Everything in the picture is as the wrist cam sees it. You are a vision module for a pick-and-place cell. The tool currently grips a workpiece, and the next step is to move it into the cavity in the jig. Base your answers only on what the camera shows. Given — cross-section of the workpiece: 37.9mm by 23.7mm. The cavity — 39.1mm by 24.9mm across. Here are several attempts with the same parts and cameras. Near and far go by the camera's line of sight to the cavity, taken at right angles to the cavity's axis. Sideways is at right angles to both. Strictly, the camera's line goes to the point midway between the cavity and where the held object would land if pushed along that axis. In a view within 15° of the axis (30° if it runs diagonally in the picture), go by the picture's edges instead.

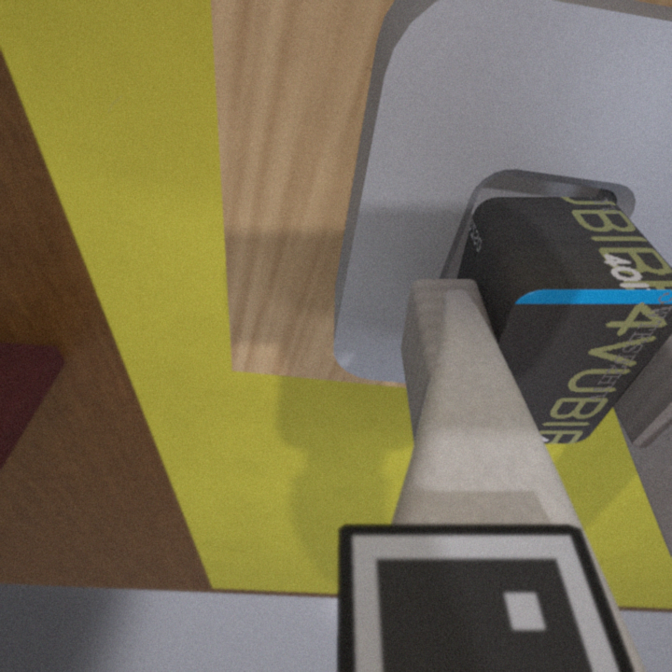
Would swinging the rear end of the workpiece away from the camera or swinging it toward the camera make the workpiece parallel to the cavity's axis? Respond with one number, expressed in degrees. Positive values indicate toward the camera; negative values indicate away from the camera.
+1.2
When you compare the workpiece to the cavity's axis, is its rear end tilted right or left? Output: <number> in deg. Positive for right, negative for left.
+0.3
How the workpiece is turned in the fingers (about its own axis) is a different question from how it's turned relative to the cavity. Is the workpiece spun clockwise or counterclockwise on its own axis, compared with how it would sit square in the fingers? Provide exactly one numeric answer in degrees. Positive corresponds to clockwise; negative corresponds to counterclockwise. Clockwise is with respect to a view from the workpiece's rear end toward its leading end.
0.0
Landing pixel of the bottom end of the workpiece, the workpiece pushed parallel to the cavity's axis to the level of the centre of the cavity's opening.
[512, 280]

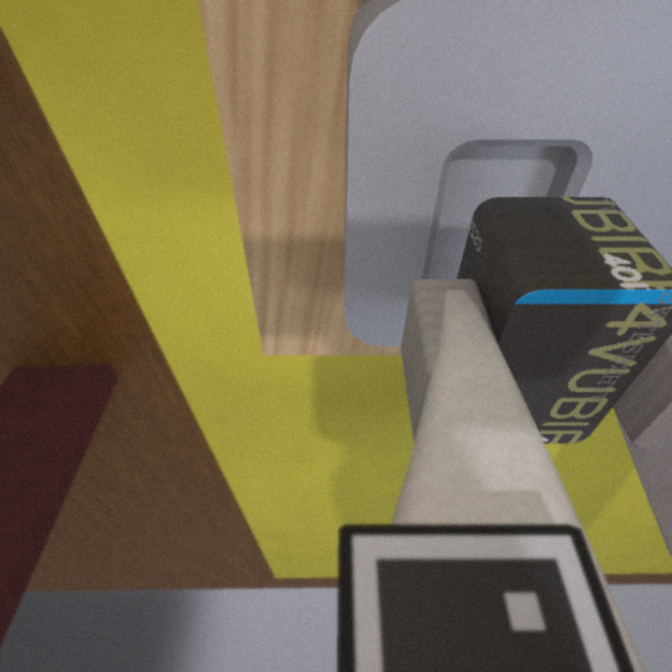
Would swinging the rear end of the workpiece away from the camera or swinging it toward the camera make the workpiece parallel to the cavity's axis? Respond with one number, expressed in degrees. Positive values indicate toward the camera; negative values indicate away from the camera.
0.0
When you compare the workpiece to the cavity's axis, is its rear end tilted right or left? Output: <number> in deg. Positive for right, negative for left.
0.0
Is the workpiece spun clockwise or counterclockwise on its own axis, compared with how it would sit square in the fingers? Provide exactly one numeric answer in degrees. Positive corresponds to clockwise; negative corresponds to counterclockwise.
0.0
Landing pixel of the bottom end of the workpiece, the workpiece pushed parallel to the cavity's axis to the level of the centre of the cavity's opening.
[494, 239]

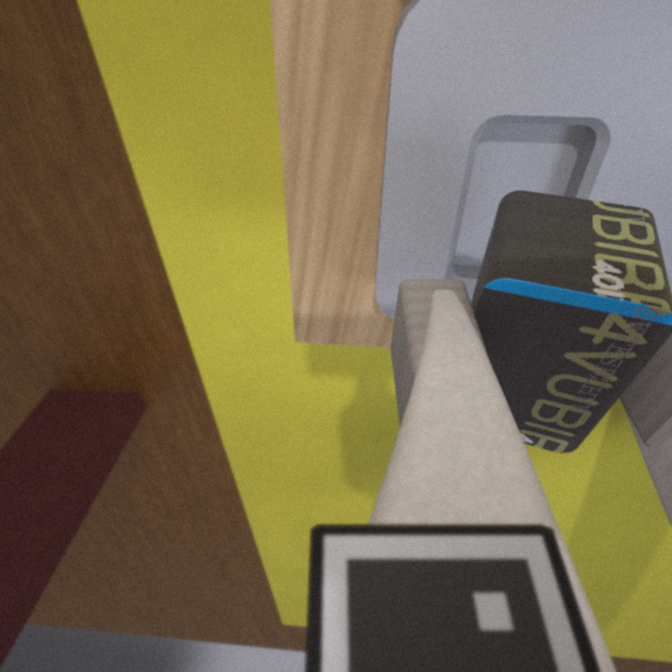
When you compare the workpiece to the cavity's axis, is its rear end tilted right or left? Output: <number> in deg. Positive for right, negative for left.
-16.6
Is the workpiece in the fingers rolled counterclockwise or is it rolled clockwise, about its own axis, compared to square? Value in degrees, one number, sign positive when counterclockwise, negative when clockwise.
+1.7
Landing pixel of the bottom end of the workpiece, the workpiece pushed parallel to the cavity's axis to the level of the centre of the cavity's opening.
[510, 223]

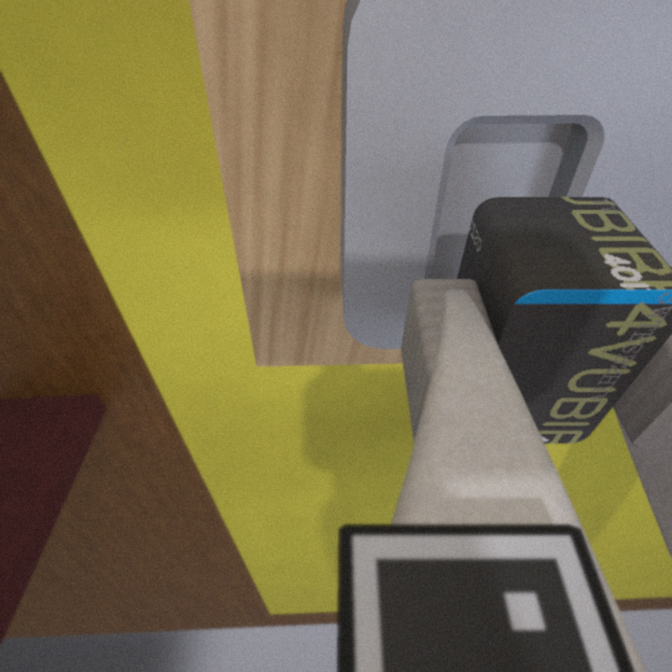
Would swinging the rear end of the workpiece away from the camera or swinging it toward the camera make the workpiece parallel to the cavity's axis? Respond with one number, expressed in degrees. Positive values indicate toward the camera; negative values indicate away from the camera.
+1.8
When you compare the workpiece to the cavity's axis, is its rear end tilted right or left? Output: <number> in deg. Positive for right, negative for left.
-3.3
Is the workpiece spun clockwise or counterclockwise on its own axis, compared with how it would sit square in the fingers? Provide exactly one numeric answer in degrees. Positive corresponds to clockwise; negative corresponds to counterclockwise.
0.0
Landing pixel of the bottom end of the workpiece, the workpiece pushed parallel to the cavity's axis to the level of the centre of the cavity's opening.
[495, 250]

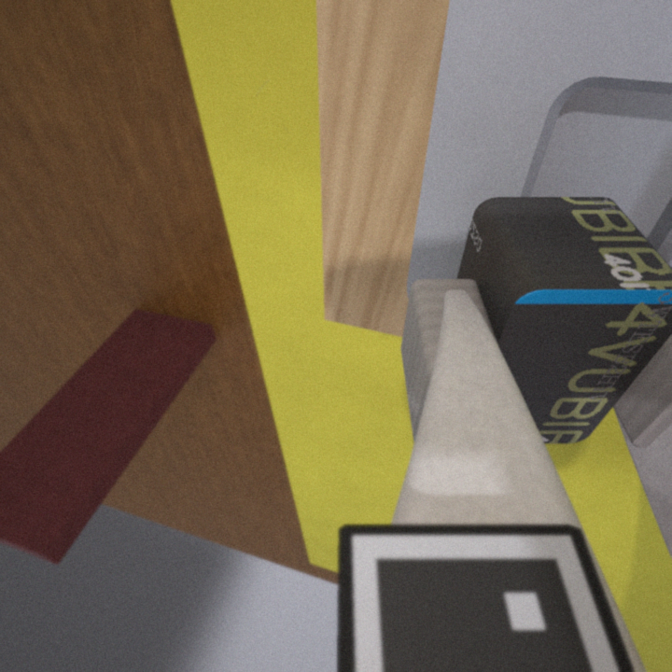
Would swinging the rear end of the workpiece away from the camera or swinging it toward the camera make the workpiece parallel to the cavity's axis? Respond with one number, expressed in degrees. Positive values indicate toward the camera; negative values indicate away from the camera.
+7.0
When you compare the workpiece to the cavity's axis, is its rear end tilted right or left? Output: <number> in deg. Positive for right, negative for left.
+16.2
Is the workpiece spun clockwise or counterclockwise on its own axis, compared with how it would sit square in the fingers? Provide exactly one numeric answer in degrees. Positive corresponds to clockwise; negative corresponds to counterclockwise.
0.0
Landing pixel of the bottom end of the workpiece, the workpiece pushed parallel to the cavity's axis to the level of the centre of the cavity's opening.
[516, 263]

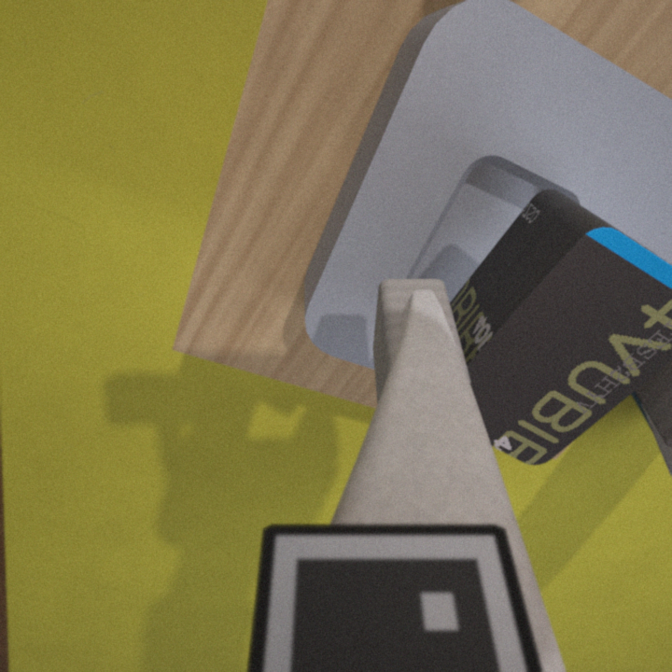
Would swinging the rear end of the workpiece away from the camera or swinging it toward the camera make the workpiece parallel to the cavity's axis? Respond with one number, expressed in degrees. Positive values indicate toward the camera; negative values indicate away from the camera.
-9.2
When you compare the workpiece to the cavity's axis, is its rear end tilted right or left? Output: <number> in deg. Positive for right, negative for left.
-5.7
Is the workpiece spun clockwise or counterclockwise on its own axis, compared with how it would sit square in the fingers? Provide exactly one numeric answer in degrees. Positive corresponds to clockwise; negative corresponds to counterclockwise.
+28.5
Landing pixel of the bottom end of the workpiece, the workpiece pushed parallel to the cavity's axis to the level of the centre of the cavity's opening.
[494, 267]

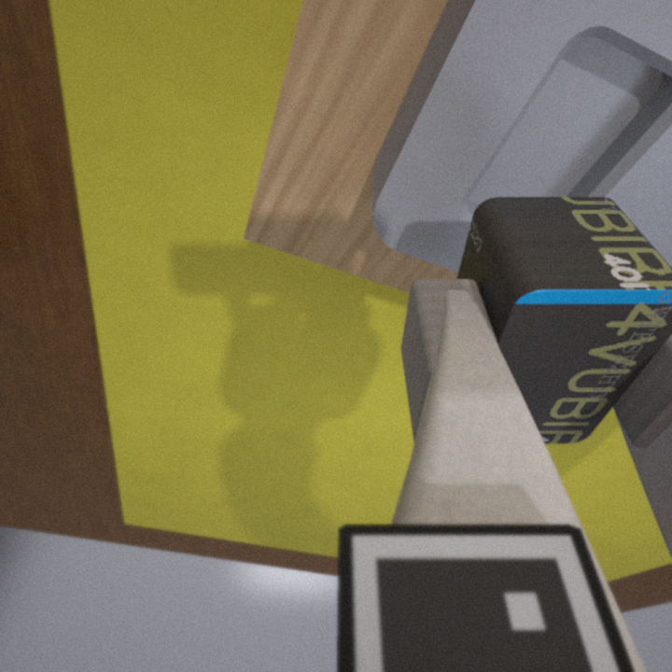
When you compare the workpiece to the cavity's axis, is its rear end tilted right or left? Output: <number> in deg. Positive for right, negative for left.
+3.6
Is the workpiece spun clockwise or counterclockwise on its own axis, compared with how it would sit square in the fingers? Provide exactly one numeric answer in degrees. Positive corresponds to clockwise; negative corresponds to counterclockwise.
0.0
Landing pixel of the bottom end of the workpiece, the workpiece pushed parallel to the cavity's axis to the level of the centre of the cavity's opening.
[490, 211]

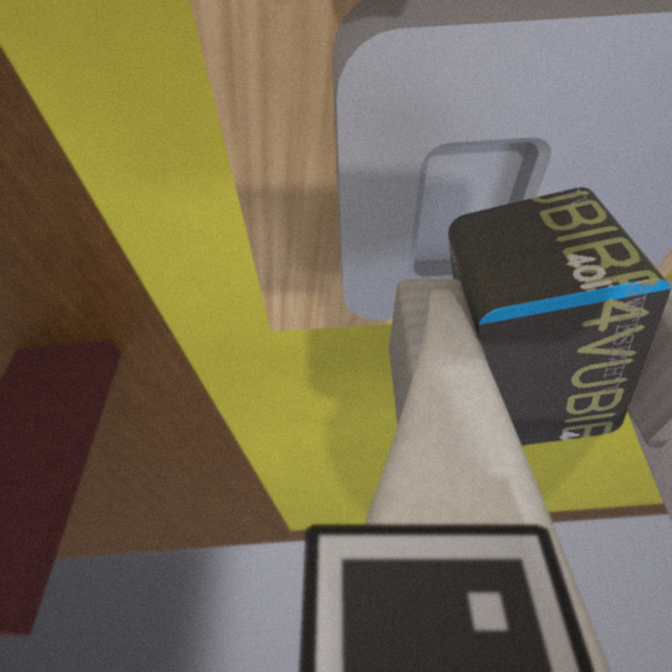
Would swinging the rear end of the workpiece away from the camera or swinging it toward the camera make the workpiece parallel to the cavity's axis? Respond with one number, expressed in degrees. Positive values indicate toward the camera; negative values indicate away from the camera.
-5.8
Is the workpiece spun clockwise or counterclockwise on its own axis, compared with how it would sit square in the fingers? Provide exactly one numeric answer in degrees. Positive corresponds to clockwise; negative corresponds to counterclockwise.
-15.7
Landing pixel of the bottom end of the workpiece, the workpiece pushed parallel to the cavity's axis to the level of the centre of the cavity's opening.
[478, 196]
